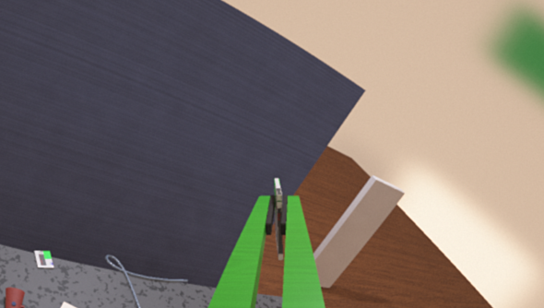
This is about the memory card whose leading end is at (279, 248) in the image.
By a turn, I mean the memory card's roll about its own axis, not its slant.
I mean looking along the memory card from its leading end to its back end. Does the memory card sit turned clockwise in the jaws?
yes
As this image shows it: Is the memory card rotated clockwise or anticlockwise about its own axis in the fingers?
anticlockwise
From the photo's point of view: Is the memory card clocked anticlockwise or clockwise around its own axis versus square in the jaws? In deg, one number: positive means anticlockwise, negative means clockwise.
6
